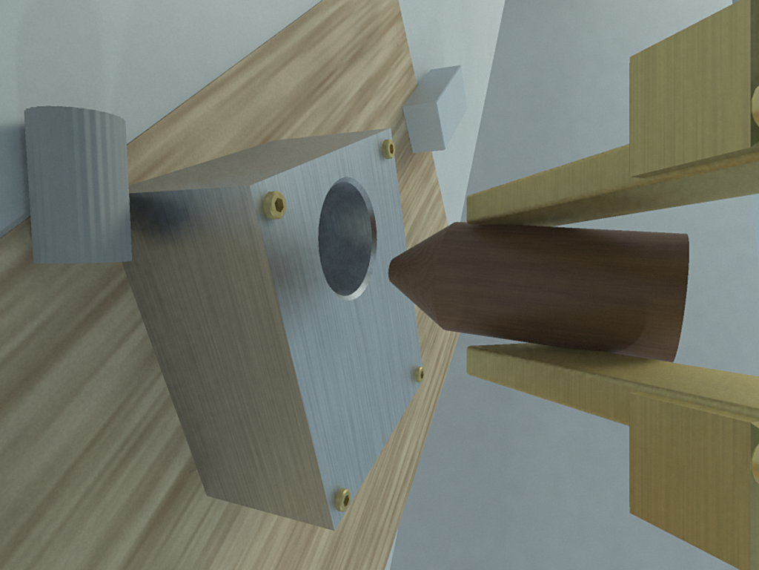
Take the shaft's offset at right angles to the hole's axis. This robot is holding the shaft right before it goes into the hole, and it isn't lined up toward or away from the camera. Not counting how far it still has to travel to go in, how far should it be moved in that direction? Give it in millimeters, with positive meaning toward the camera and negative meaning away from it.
+3.1 mm

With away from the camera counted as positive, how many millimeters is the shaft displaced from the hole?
3.1 mm

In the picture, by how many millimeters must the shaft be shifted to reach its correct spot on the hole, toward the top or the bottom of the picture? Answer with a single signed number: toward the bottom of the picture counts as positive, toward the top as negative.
-8.2 mm

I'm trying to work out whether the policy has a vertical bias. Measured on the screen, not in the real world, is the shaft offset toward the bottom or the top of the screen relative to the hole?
Bottom

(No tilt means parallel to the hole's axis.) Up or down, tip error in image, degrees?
Up 4.0°

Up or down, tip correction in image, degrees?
Down 4.0°

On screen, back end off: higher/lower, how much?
Lower, 4.0°
